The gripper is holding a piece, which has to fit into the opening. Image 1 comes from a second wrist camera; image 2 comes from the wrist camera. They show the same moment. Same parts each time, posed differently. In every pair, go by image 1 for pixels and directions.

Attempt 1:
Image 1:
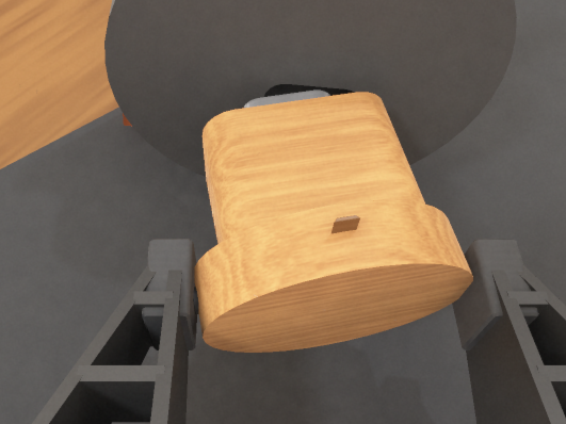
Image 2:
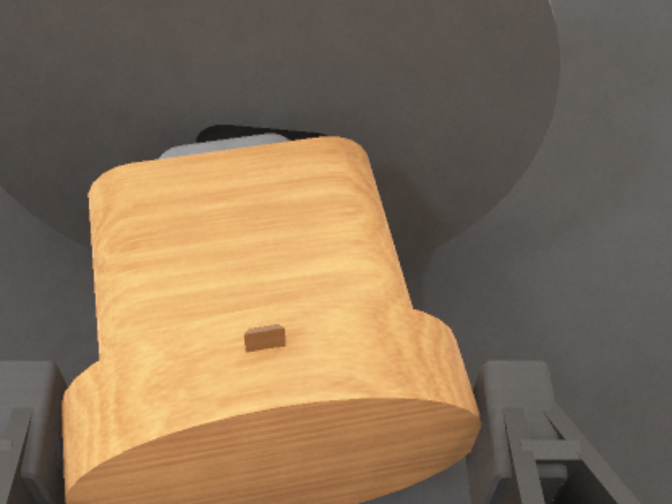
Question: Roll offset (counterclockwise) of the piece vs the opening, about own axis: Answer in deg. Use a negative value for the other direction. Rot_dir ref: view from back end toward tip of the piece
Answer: +7
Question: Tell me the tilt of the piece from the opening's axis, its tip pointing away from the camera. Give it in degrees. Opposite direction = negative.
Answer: -3
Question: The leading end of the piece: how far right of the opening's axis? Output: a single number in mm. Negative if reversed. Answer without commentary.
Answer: -5.7
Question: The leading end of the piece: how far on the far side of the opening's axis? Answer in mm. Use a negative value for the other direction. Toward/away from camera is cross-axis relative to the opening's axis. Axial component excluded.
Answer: -3.4
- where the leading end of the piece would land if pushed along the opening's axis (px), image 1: (283, 112)

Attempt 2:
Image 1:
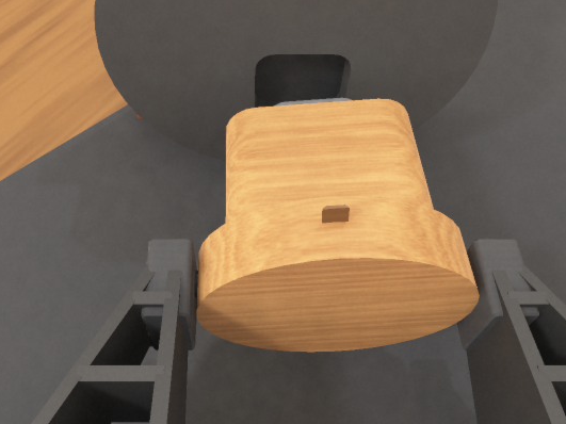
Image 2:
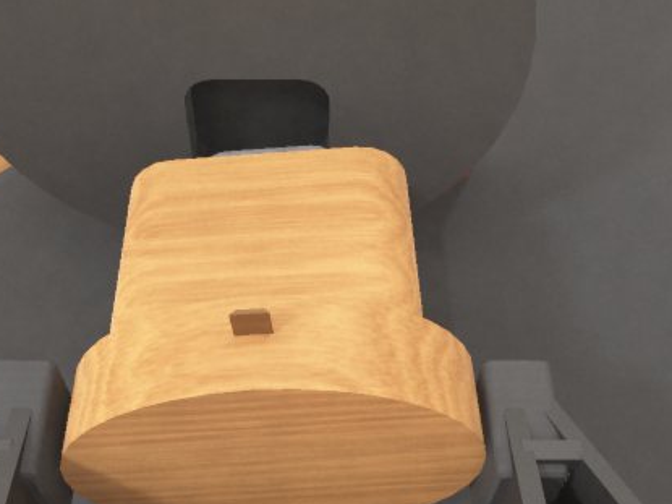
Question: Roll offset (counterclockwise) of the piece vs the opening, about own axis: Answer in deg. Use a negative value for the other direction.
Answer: +5
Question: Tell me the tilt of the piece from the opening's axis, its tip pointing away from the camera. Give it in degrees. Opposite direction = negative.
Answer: +2
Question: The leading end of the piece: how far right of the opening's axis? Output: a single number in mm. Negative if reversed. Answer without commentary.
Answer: +2.3
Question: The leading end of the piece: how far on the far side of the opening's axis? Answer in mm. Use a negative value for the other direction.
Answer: +4.7
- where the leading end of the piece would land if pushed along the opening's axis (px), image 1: (310, 101)

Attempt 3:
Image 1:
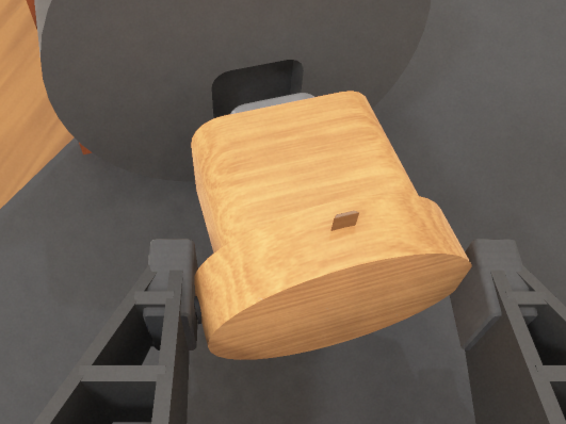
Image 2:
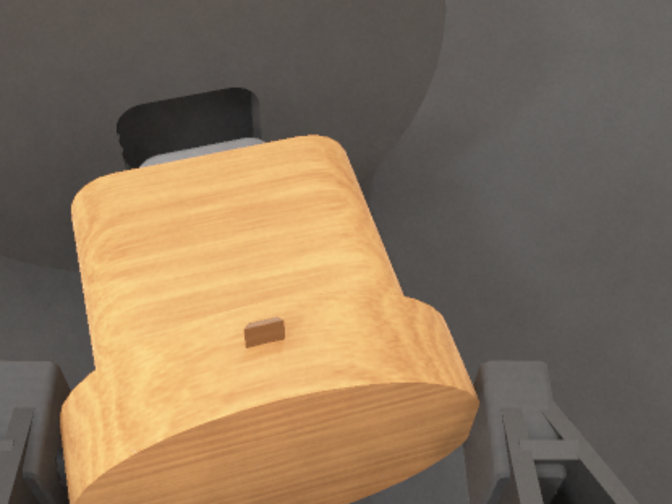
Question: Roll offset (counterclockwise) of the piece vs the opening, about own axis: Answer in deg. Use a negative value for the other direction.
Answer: 0
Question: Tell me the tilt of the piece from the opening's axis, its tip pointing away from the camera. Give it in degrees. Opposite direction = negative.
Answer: 0
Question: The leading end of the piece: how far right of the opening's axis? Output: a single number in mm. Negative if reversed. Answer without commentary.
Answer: +0.5
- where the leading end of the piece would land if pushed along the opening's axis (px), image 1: (259, 99)
